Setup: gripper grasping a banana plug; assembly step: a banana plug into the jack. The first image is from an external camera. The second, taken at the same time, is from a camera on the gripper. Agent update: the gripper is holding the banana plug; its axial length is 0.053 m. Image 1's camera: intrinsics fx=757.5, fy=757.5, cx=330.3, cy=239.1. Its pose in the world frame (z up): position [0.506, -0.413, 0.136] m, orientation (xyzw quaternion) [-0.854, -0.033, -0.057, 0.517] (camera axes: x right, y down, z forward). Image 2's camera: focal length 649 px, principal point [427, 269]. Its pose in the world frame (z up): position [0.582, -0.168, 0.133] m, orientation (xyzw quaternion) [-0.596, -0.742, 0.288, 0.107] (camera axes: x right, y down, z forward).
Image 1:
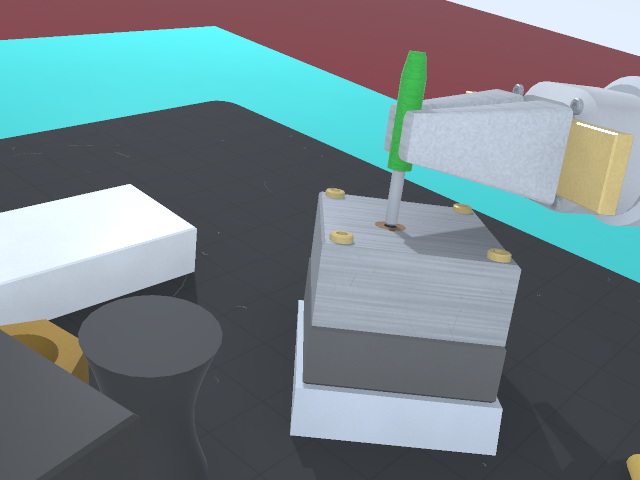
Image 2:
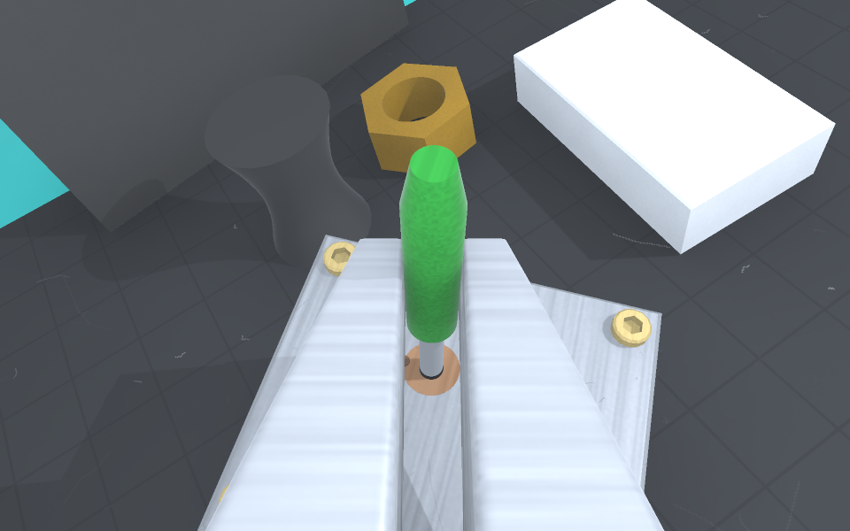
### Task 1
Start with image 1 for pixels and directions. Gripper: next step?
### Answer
It's lined up and straight, so guide it straight in.

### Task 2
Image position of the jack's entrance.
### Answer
[390, 226]

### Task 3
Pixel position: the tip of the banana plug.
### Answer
[390, 224]

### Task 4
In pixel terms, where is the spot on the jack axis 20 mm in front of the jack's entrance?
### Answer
[400, 164]

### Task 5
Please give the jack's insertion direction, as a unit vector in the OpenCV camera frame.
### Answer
[-0.13, 0.95, 0.28]

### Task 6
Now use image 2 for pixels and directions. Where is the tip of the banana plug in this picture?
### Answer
[431, 366]

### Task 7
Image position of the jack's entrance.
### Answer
[431, 368]

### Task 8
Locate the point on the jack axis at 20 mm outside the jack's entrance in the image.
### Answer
[432, 315]

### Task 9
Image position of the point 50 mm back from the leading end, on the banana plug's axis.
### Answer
[433, 184]

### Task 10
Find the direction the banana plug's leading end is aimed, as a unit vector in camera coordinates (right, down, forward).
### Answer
[0.00, 0.52, 0.85]

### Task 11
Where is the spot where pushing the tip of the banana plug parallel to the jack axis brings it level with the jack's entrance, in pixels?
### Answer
[431, 368]

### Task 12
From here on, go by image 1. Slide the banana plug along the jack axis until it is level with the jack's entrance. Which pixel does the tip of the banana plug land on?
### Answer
[390, 226]

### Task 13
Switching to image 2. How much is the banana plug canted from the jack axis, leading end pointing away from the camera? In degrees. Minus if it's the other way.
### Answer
0
